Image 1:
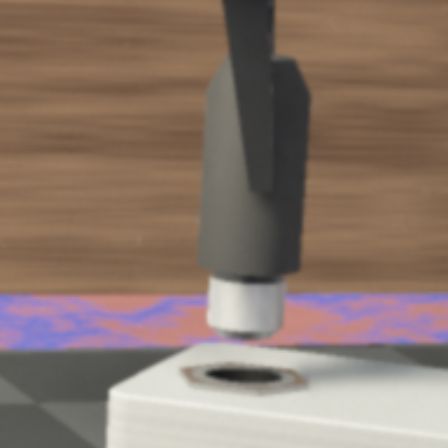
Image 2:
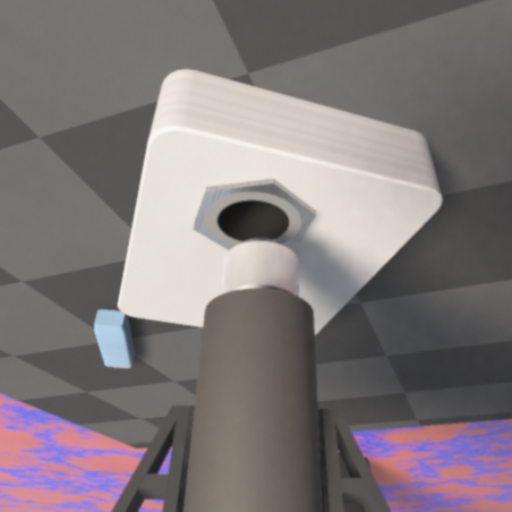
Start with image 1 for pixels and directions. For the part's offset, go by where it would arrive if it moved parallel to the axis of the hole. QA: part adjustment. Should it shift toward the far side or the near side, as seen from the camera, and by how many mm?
Near side, 2.0 mm
